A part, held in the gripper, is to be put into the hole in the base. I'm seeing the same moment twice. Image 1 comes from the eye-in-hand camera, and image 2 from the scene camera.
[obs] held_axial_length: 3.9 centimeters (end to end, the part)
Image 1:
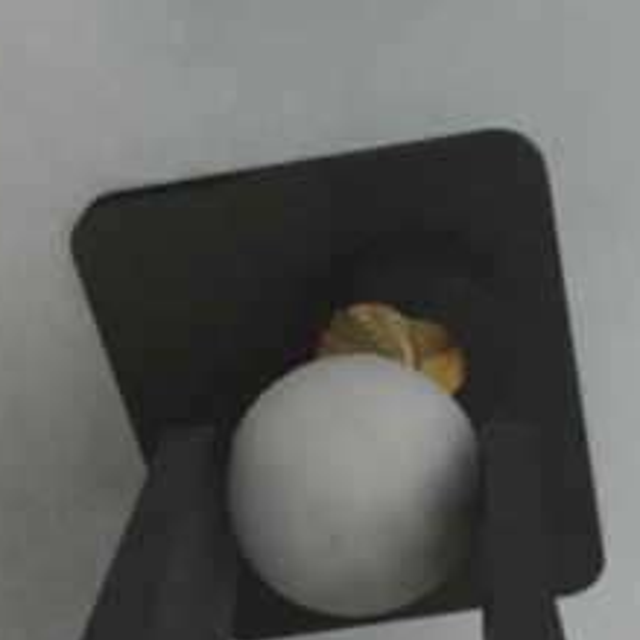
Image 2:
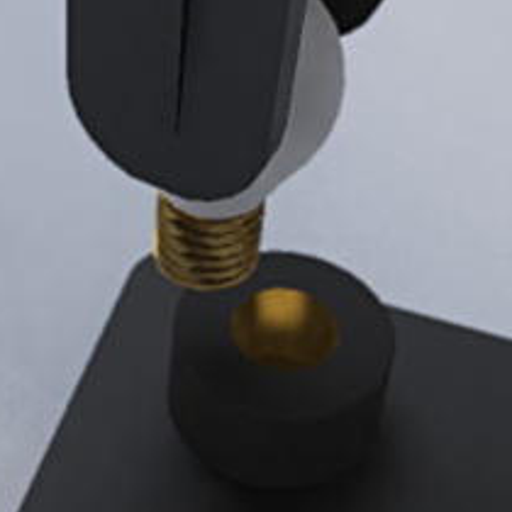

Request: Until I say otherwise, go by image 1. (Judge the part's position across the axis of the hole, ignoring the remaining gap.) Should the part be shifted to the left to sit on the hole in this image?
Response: No
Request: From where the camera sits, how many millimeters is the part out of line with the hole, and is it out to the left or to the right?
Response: 5.5 mm, to the left
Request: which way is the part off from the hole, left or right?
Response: left
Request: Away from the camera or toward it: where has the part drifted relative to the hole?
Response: Toward it
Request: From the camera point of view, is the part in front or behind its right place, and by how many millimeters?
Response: In front, 8.5 mm
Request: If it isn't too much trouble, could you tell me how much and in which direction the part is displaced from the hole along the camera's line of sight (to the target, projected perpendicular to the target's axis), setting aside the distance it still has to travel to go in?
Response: 8.5 mm toward the camera
